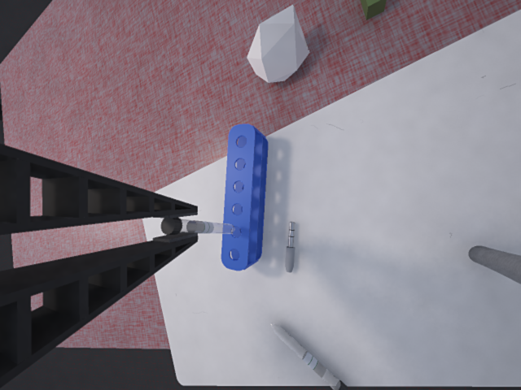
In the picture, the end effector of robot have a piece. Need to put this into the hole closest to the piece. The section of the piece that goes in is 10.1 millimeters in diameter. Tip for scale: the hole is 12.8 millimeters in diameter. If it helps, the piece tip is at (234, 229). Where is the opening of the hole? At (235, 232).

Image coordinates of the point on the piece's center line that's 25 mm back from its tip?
(222, 228)
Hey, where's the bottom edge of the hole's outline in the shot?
(237, 237)
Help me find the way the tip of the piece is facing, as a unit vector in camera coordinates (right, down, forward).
[0.39, 0.16, 0.90]
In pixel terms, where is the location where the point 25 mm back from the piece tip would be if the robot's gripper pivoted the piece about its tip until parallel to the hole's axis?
(221, 231)
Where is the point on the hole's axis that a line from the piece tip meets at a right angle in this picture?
(234, 232)
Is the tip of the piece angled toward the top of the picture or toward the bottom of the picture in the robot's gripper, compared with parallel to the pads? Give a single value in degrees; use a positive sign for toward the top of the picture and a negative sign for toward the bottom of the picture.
-10
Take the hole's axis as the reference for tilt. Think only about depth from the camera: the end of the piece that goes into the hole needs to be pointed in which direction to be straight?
Toward the camera
